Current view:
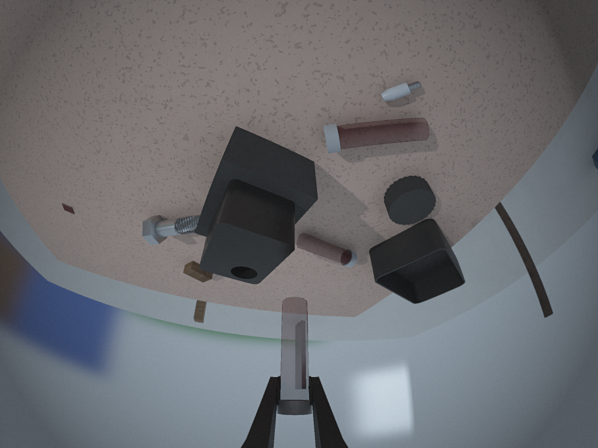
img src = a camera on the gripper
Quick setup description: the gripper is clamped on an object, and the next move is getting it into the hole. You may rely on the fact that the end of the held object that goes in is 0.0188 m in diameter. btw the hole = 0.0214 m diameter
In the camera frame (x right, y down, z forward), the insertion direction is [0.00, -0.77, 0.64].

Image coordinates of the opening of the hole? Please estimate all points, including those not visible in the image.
(244,273)
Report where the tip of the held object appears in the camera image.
(294,301)
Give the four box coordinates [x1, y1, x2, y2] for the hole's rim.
[230, 266, 257, 279]
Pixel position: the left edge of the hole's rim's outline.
(230,271)
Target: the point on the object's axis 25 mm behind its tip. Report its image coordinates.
(294,332)
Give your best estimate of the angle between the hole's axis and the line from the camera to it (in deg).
63
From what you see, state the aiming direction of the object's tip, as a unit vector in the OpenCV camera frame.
[0.00, -0.76, 0.65]
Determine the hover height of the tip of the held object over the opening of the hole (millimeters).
20.5
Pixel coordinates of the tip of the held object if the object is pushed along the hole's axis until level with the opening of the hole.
(294,277)
